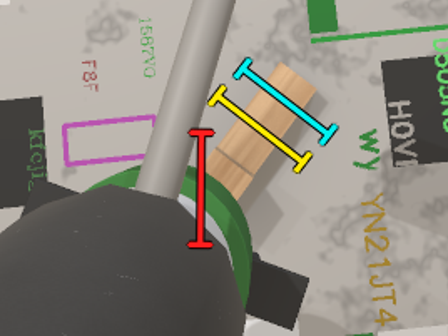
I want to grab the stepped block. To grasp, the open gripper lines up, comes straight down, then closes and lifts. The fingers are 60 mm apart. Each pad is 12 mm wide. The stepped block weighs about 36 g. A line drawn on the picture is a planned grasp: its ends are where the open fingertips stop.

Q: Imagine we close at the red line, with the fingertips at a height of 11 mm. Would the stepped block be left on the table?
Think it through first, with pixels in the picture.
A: Open fingertips: (200, 244) and (201, 132)
Way in: clear.
The fingers overlap it by 33 mm from their tips.
They meet a corner or a slope.
That's too steep for friction to hold.
Answer: Yes
